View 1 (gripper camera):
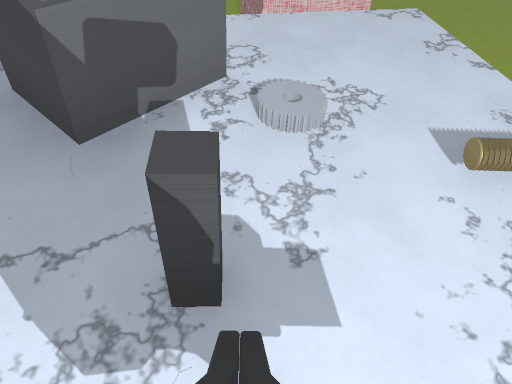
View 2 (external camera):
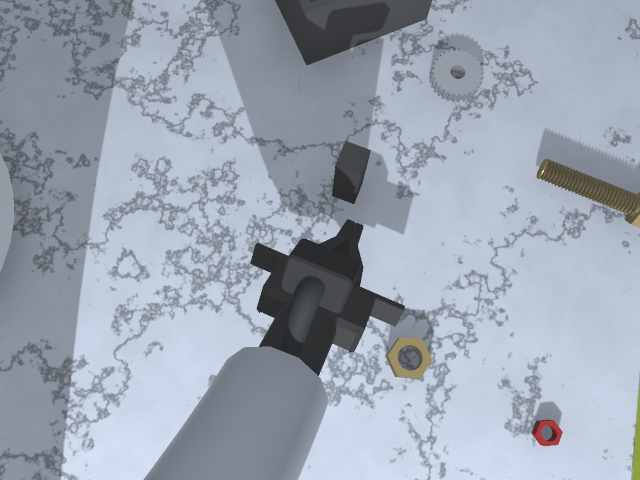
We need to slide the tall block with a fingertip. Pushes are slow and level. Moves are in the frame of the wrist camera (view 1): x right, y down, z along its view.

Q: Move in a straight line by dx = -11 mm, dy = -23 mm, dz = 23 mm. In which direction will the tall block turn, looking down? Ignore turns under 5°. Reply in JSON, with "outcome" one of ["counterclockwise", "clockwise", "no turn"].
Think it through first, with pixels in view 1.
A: The push goes from (239, 355) to (215, 281).
In view 1, it goes mostly up.
The center of mass is at (192, 229). Projected to the push's height, it's at (197, 272).
The push's line passes right of the center of mass.
Pushing up, right of the center of mass, turns it counterclockwise.
Answer: {"outcome": "counterclockwise"}

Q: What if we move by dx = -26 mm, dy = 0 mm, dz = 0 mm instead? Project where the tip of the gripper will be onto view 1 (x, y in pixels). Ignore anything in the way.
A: (170, 355)
